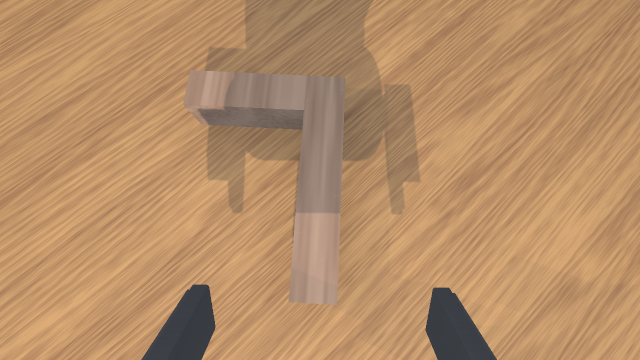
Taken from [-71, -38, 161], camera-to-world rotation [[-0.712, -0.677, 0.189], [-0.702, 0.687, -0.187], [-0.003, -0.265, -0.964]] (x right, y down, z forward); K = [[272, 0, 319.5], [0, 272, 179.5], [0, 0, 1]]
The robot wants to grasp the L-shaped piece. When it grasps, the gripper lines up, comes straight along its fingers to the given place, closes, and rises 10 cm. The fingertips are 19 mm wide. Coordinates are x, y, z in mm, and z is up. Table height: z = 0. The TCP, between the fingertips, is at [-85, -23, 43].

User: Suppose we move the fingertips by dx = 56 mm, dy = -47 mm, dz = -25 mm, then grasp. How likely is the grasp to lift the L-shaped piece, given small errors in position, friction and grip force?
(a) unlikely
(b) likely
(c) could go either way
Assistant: b

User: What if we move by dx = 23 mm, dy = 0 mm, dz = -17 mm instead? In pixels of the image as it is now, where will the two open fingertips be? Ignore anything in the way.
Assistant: [196, 263] and [377, 265]

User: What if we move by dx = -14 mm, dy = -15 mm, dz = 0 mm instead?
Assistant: [263, 303] and [479, 306]
